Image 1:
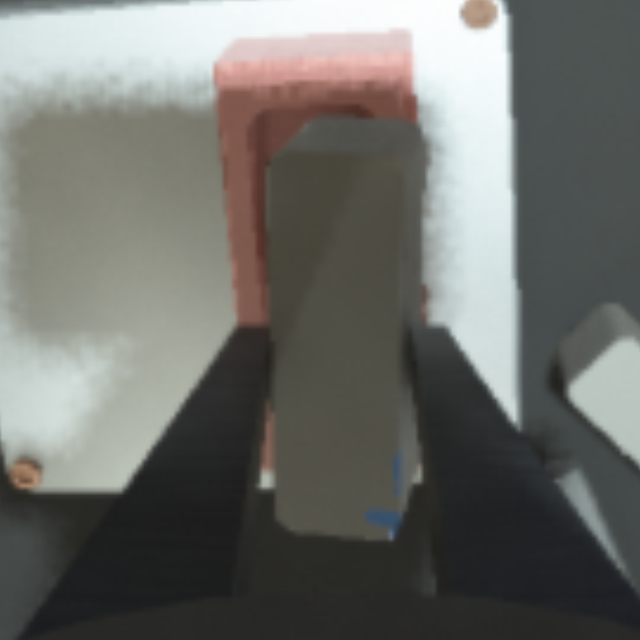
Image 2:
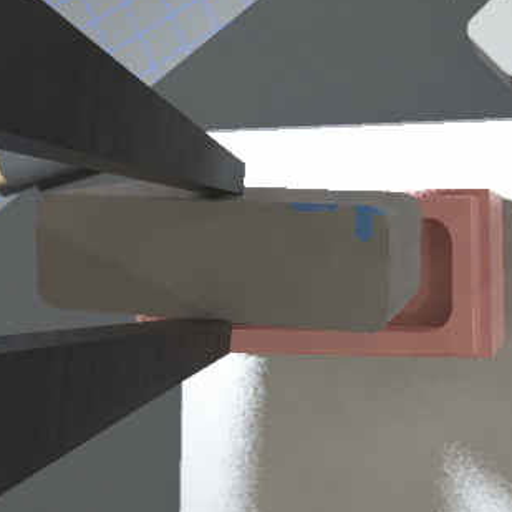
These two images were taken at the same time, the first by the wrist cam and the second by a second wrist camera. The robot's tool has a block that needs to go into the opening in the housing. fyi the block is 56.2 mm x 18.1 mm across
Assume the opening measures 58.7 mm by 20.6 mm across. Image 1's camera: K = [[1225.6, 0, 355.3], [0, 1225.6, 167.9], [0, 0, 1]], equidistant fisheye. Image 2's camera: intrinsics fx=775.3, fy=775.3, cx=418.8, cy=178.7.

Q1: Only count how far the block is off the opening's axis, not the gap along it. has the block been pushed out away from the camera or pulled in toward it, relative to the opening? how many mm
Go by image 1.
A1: pulled in toward the camera, 2.8 mm

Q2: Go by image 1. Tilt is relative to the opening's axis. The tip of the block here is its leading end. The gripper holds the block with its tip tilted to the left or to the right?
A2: The tip is tilted to the right.

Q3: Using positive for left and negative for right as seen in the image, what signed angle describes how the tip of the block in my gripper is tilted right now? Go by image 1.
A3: -9°

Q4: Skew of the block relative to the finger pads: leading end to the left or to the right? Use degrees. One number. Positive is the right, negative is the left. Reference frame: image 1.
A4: 12

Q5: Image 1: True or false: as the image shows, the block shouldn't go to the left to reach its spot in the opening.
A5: False

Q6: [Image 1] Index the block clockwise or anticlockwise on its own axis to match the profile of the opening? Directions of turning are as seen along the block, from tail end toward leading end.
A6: Anticlockwise

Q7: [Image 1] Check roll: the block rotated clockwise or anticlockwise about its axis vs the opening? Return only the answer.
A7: Clockwise

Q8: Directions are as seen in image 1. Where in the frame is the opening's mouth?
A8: [324, 286]

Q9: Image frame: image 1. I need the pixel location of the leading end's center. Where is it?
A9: [363, 302]

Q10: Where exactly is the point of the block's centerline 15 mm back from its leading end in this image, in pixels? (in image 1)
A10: [343, 341]

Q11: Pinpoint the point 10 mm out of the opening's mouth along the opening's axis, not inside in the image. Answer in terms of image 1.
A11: [320, 309]

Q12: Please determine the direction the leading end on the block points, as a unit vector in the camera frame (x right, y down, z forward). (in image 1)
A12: [0.19, -0.24, 0.95]

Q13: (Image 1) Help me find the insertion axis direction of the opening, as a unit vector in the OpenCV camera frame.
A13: [0.03, -0.25, 0.97]

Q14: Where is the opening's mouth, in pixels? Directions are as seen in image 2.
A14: [296, 274]

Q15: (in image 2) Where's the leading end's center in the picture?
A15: [261, 238]

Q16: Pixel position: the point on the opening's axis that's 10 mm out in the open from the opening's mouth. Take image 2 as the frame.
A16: [276, 276]

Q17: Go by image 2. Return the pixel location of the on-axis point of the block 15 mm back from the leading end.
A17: [221, 253]

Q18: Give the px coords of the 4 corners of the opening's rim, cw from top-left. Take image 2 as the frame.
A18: [154, 221], [451, 216], [453, 332], [152, 328]

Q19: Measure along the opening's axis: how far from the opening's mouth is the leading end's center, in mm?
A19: 12.7 mm

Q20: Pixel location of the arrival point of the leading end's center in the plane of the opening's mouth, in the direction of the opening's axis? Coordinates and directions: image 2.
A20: [288, 239]

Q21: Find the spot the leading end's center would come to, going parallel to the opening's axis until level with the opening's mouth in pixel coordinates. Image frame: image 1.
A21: [365, 274]
